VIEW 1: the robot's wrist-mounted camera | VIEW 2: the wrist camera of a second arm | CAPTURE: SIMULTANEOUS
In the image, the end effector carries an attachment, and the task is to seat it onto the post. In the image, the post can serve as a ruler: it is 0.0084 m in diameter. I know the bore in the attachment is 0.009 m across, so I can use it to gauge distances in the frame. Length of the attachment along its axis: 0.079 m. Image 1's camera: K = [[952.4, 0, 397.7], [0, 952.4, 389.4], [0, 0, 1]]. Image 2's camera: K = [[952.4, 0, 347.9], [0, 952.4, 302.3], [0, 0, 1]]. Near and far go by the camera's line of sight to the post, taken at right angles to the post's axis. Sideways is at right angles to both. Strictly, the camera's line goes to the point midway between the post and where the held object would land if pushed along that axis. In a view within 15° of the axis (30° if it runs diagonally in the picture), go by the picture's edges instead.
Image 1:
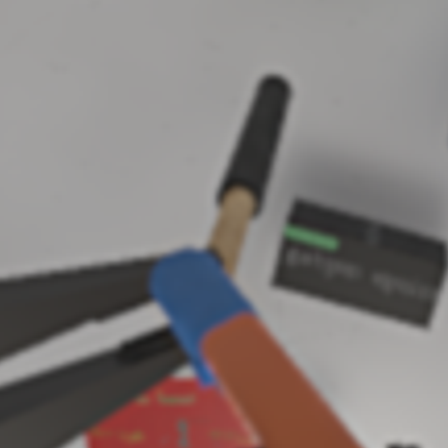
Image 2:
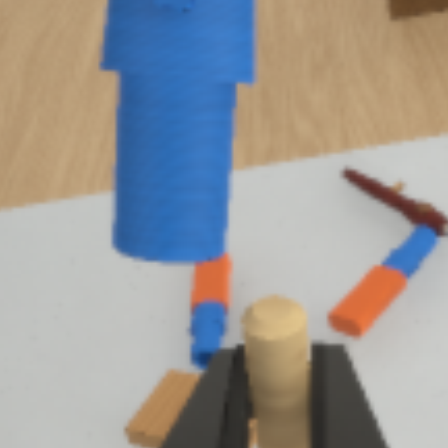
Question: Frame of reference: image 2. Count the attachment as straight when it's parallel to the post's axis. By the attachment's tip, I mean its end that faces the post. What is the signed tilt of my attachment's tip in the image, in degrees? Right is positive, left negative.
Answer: -11.5°

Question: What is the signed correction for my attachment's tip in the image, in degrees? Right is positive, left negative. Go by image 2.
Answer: 11.5°

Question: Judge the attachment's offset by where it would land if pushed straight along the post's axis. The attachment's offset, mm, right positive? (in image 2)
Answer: -11.8 mm

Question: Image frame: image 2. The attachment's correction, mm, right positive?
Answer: 11.8 mm

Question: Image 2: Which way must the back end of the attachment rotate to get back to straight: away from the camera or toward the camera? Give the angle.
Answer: Toward the camera, 22.8°

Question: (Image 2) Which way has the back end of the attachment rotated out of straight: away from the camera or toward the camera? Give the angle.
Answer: Away from the camera, 22.8°

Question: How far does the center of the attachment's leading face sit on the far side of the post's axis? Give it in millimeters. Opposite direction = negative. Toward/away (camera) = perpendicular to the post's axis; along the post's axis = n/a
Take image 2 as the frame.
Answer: 6.4

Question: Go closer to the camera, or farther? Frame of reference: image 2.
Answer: Closer.
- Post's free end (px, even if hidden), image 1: [199, 325]
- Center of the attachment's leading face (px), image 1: [186, 280]
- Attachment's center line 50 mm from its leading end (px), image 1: [276, 405]
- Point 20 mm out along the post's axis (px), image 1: [183, 376]
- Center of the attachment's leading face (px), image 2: [169, 250]
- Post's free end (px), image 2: [273, 308]
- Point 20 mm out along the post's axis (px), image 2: [259, 173]
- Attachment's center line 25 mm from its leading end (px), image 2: [180, 46]
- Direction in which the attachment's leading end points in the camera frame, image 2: [-0.10, 0.96, 0.26]
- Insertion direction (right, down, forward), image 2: [0.03, 0.77, 0.64]
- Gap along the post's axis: 6.5 mm
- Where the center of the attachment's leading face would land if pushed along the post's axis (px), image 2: [176, 290]
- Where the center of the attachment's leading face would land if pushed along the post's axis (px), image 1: [191, 266]

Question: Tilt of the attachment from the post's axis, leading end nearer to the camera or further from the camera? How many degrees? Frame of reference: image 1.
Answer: Further, 11.0°

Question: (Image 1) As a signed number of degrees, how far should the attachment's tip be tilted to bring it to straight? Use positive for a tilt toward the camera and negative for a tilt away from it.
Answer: +11.0°
